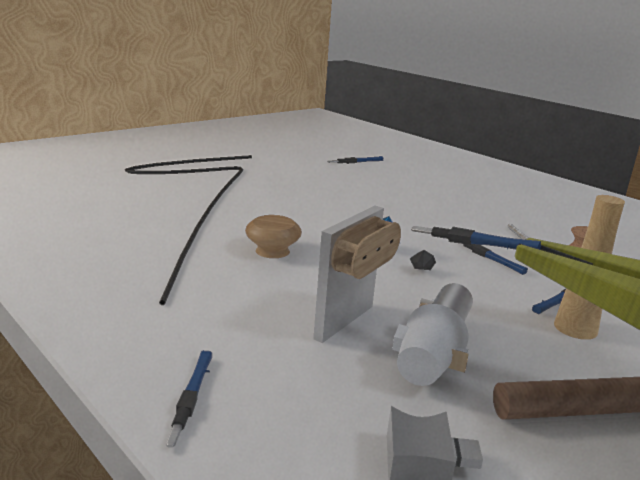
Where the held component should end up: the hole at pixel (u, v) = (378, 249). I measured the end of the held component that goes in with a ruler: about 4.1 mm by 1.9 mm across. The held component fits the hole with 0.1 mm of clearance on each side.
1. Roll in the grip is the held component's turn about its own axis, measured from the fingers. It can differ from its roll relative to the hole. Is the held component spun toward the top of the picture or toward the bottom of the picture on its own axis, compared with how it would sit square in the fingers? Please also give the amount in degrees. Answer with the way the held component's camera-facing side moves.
Unclear from this view: somewhere between 4° down and 68° down. A closer look or another angle would help.
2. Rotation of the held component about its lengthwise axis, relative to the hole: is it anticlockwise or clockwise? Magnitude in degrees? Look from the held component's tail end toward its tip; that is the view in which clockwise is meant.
Unclear from this view: probably between 32° clockwise and 33° anticlockwise. A closer look or another angle would help.
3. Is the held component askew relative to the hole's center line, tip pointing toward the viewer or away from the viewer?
Away
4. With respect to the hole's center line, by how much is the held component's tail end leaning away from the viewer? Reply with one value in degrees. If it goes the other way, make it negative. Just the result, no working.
-2
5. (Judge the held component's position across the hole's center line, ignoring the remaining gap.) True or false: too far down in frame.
False
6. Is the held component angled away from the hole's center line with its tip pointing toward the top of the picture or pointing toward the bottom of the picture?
Down
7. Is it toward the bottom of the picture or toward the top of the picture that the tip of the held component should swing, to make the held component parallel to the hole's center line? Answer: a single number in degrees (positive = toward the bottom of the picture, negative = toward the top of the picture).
-7
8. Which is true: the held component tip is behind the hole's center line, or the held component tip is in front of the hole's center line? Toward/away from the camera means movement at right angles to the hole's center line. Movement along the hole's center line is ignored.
Behind
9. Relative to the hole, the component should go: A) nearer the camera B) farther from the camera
A
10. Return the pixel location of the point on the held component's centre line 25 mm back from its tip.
(454, 234)
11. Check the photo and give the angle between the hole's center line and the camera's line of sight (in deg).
65°
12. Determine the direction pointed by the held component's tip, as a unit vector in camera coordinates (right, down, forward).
[-0.83, -0.15, 0.53]
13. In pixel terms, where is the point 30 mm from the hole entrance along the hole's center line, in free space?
(426, 265)
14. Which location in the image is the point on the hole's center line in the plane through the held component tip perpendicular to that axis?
(395, 254)
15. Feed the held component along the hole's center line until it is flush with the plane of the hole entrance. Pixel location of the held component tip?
(395, 223)
